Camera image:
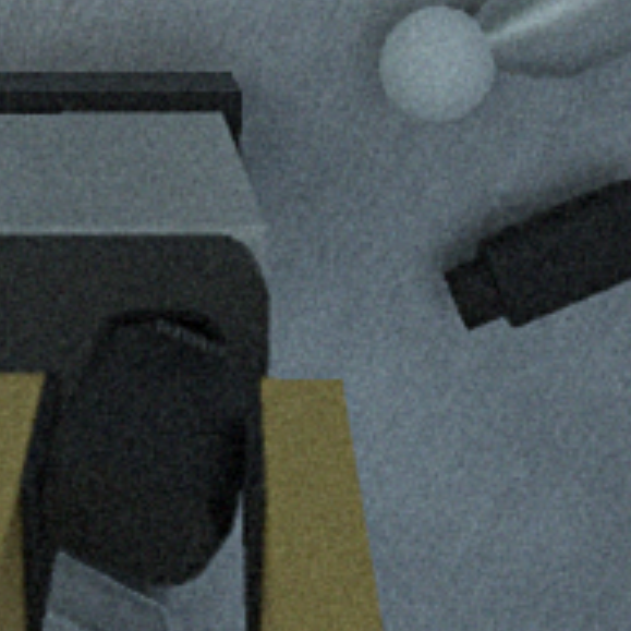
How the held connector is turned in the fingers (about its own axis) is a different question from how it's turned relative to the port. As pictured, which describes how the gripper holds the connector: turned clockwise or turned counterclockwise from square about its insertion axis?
It's held turned clockwise from square.
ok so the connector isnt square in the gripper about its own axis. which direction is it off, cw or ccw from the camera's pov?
cw
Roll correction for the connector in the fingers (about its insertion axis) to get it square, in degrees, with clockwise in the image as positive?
-22°
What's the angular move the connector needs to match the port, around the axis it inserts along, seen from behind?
22 degrees counterclockwise
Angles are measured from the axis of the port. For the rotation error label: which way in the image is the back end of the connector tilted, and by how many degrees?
Left, 9°
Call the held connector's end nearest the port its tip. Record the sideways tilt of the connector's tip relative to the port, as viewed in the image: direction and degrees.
Right, 9°
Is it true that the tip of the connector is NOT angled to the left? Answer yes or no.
yes
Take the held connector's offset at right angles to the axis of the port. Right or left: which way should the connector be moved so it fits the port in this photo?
left
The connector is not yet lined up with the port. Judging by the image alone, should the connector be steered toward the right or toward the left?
Toward the left
